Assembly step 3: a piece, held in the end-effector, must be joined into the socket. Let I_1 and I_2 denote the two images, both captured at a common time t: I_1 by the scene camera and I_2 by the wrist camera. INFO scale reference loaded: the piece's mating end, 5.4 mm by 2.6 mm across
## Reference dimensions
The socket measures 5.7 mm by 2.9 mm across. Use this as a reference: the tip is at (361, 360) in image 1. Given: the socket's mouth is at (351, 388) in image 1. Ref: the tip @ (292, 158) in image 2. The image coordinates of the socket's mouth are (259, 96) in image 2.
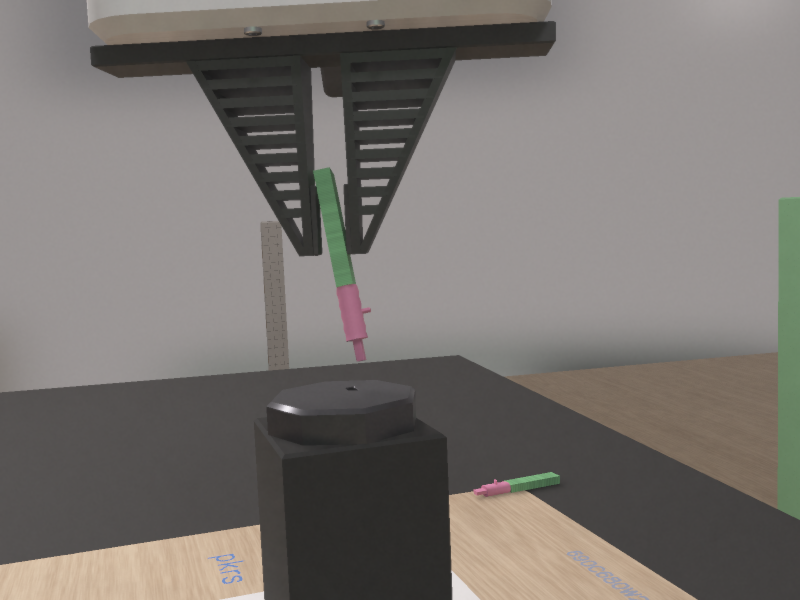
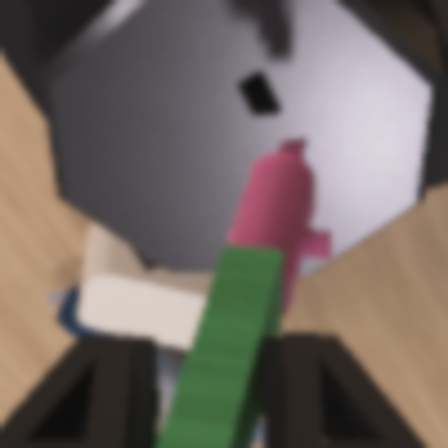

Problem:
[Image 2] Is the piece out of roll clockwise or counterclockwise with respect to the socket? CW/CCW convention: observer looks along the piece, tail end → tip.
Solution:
clockwise
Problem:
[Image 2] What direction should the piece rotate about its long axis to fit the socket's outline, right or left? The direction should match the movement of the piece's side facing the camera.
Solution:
left
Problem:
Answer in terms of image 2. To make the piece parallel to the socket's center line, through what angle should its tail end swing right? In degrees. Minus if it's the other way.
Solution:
9.6
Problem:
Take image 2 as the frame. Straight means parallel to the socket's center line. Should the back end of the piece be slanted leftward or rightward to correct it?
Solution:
It should be slanted rightward.
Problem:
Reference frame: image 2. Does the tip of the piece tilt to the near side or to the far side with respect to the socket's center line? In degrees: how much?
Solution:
far side, 10.6°
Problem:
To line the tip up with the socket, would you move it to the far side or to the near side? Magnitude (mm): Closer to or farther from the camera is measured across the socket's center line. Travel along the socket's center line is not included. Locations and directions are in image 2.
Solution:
near side, 1.1 mm
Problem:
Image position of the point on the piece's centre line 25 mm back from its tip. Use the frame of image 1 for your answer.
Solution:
(345, 280)
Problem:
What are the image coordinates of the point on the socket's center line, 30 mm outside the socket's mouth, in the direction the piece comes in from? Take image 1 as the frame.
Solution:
(347, 290)
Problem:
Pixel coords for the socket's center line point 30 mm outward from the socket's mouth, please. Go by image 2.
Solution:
(259, 307)
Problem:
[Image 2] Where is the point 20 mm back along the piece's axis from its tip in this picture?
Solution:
(259, 272)
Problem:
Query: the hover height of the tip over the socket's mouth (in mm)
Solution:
8.7 mm
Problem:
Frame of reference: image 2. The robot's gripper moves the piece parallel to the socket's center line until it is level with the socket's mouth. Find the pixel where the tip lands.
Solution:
(291, 104)
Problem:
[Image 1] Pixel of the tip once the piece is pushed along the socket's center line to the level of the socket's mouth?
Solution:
(362, 389)
